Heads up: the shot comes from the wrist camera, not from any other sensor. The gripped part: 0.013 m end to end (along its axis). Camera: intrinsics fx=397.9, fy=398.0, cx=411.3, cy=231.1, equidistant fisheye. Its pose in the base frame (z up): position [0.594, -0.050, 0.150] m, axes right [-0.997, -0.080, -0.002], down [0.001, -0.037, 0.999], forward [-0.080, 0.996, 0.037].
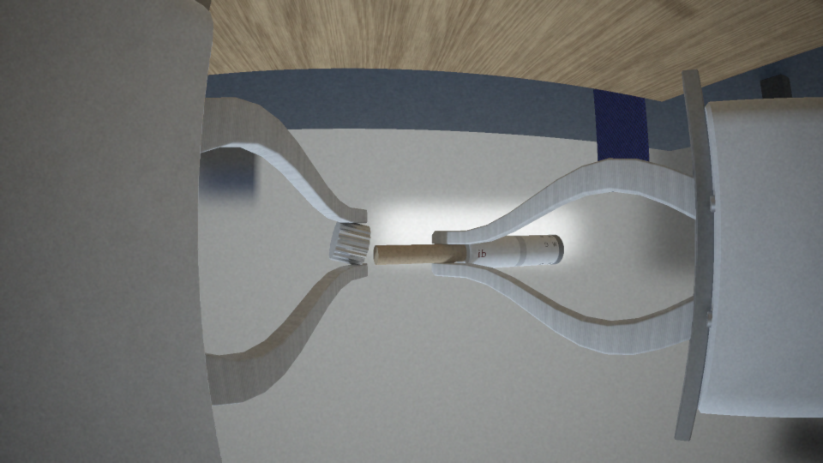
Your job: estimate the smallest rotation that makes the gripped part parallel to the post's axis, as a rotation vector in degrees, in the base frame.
[-4, -13, 0]

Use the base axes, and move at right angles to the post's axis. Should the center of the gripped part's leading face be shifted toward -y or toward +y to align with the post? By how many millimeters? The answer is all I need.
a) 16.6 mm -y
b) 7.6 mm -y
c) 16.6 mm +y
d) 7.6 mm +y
b

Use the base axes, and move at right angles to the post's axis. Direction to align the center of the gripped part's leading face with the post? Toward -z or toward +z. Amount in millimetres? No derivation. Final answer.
+z, 3.2 mm

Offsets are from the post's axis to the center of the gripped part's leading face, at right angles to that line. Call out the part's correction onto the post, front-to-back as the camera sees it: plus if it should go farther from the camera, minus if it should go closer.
-7.6 mm

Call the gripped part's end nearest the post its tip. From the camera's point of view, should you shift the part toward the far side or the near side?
The near side

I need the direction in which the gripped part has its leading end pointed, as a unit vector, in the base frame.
[-0.94, 0.26, 0.24]

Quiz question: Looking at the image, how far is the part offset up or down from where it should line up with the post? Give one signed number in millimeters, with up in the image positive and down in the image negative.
+3.9 mm

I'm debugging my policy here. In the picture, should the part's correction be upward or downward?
Downward

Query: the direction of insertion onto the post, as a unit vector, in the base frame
[-0.96, 0.27, 0.01]
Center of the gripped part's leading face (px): [364, 246]
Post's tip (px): [375, 255]
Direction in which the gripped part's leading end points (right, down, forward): [0.91, 0.23, 0.34]
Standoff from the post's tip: 3.0 mm
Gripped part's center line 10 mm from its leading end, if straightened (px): [341, 246]
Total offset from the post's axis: 8.5 mm
